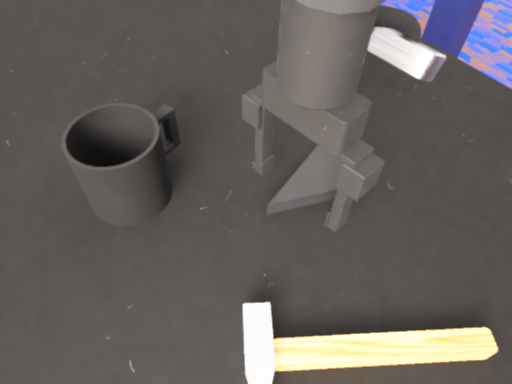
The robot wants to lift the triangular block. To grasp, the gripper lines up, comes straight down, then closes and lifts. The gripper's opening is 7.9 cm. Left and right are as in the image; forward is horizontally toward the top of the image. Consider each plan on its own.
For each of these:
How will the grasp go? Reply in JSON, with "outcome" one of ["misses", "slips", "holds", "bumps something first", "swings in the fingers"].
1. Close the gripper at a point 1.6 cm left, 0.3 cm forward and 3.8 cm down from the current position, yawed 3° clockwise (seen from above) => {"outcome": "bumps something first"}
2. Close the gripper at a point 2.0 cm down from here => {"outcome": "holds"}
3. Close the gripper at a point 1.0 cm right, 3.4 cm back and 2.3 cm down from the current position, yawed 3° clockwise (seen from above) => {"outcome": "bumps something first"}
